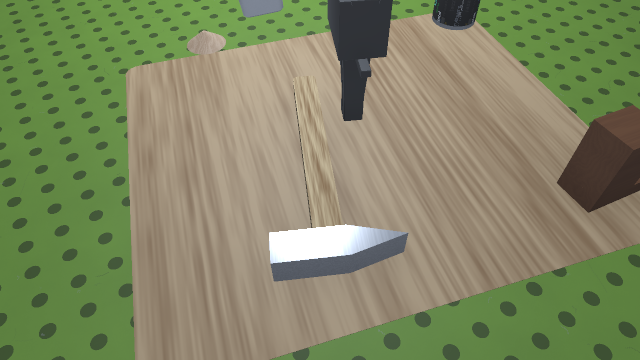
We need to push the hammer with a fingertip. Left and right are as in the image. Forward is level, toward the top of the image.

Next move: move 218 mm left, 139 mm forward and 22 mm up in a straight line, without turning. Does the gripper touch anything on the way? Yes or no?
Yes
